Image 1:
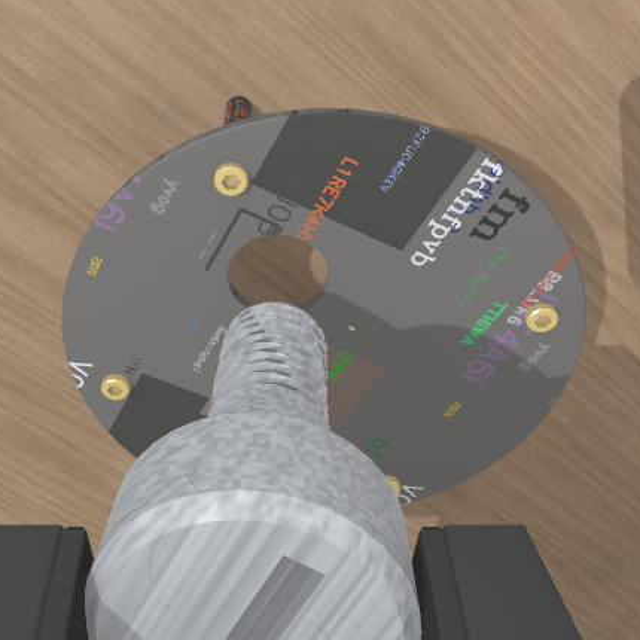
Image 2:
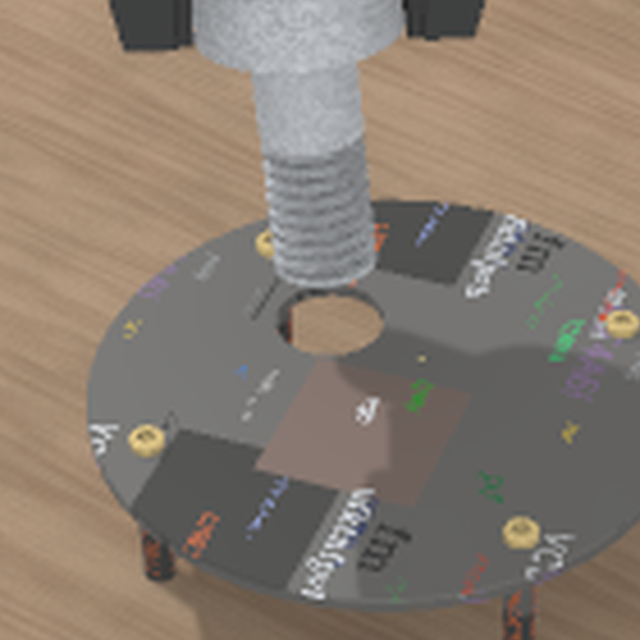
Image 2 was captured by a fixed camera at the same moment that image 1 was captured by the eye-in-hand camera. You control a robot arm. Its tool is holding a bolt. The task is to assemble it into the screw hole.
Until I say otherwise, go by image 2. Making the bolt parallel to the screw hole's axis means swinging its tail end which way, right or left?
Right

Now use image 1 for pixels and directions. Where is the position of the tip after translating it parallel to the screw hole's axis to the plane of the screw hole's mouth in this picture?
(274, 291)

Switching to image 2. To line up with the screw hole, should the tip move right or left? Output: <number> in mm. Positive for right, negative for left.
0

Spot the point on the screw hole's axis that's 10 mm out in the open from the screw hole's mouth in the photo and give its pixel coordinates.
(327, 269)

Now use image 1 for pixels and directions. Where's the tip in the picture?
(274, 345)

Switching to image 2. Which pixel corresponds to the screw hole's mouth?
(330, 319)

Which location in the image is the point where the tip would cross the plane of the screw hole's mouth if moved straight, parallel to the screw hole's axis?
(329, 332)

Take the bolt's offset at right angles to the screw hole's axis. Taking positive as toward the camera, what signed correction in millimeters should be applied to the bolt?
-3 mm

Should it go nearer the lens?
No

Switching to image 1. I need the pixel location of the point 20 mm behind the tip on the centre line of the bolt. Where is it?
(267, 426)

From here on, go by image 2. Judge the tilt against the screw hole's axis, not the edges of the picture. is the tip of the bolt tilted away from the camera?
no

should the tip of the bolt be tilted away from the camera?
yes

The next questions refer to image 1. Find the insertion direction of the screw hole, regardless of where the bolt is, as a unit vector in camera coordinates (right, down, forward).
[0.03, -0.50, 0.87]

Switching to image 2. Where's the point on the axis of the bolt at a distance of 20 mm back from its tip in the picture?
(312, 145)

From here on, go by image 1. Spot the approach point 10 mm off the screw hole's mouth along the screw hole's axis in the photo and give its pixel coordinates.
(277, 315)

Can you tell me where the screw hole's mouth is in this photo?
(277, 276)

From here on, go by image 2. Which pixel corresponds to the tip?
(326, 265)
